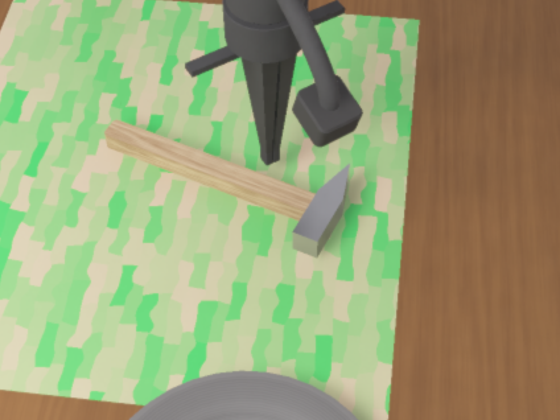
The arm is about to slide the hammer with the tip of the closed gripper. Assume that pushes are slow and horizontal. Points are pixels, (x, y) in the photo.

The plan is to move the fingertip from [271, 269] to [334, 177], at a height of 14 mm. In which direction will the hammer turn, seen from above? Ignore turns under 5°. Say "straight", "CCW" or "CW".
CCW
